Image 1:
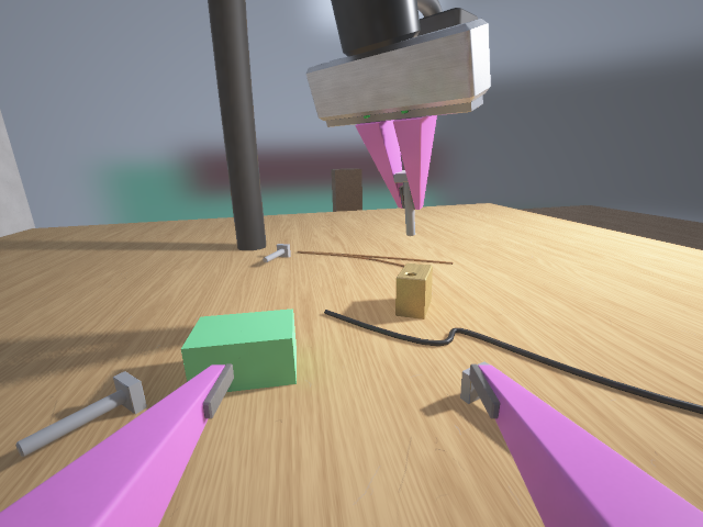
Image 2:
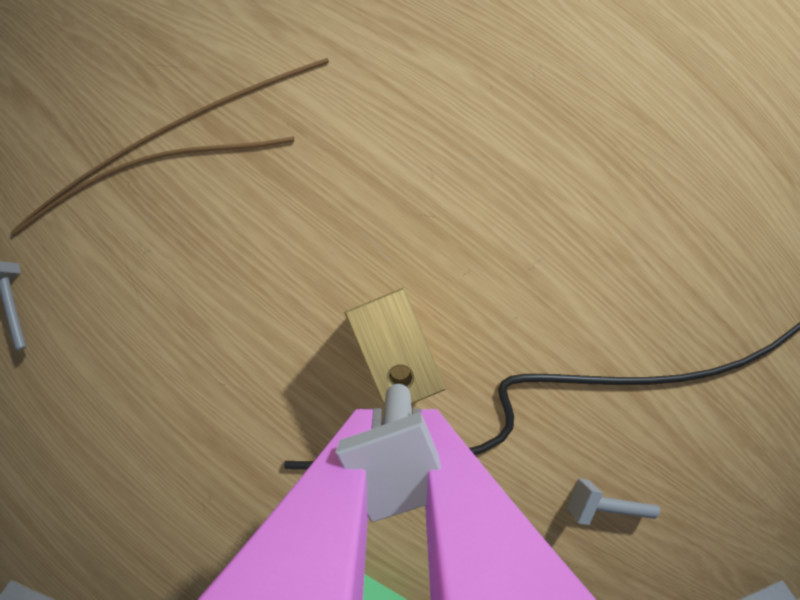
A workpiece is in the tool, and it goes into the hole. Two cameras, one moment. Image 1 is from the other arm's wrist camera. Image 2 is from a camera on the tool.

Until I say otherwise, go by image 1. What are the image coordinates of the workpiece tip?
[410, 235]
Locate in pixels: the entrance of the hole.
[410, 274]
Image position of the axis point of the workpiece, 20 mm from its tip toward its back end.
[409, 212]
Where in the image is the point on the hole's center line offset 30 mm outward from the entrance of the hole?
[411, 241]
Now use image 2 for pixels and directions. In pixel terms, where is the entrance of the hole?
[400, 377]
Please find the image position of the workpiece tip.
[398, 395]
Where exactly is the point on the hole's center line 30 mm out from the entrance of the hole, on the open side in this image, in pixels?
[401, 393]
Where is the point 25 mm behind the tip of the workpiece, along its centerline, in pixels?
[397, 424]
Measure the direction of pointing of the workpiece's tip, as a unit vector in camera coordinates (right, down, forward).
[0.01, -0.07, 1.00]
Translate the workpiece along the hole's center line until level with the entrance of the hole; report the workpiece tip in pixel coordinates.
[397, 376]
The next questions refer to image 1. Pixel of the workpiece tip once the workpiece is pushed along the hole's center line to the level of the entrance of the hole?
[410, 273]
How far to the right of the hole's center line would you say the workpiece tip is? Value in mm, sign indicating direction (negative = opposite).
-1
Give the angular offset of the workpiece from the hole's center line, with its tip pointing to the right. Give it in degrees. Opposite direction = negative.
4.0
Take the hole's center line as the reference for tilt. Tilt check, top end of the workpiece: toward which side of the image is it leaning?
Left
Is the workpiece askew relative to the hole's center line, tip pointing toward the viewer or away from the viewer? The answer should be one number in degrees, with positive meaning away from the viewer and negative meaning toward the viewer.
4.9
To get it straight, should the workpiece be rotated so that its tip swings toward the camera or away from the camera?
Toward the camera
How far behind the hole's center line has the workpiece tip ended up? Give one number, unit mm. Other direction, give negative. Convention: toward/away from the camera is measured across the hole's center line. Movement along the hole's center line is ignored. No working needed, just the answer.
1
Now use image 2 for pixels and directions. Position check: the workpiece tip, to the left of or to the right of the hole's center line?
Left
